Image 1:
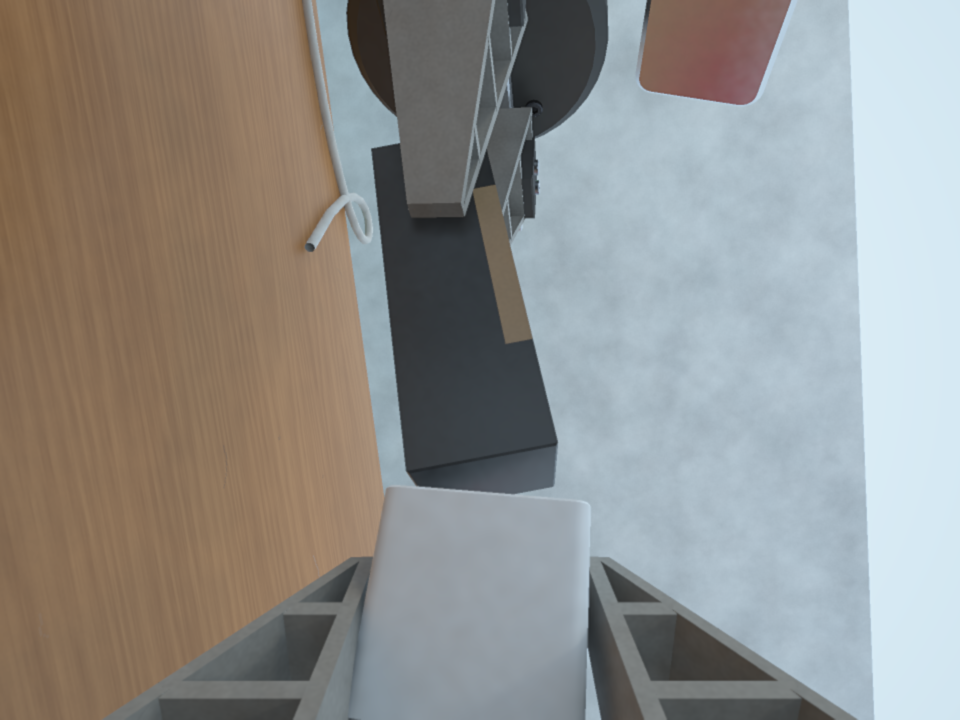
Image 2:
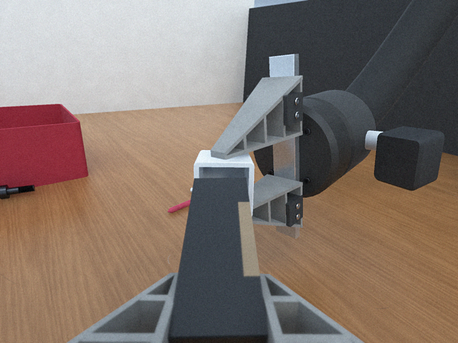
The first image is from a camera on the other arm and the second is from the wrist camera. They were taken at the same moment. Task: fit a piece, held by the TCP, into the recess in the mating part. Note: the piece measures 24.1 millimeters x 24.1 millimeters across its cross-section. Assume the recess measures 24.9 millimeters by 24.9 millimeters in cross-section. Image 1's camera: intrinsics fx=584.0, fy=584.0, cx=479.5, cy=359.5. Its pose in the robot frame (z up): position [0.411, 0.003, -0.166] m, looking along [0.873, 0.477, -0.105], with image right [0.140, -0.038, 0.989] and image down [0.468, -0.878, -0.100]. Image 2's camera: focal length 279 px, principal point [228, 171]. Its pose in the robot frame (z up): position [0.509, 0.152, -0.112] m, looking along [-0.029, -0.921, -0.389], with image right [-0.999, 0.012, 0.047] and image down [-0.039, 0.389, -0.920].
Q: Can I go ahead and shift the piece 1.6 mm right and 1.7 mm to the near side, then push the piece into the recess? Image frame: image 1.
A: No. Swing the piece's back end 16° right, pivoting on its tip. Then make that move, and guide it straight in.
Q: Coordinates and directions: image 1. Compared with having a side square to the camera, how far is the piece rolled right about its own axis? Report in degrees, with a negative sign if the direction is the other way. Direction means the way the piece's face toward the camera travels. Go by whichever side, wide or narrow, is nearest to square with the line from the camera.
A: -1
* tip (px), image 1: [488, 481]
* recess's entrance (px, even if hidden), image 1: [494, 515]
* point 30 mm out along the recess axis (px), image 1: [509, 356]
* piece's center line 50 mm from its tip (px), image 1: [448, 255]
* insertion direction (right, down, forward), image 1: [-0.11, 0.88, -0.46]
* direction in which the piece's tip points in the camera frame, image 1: [0.16, 0.87, -0.47]
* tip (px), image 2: [220, 198]
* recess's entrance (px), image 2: [223, 191]
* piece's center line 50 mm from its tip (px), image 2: [219, 287]
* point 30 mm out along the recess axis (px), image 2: [223, 214]
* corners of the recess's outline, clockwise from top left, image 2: [198, 166], [249, 167], [247, 214], [199, 213]
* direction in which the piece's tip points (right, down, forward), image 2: [-0.02, -0.50, 0.86]
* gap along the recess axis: 6.2 mm
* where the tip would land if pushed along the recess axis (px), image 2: [220, 194]
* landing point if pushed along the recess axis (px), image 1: [484, 517]
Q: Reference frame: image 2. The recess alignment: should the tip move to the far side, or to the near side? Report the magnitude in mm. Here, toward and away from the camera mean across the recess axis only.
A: near side, 1.8 mm
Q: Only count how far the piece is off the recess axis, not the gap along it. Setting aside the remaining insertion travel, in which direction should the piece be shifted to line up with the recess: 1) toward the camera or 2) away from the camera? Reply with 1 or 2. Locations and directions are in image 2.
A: 1
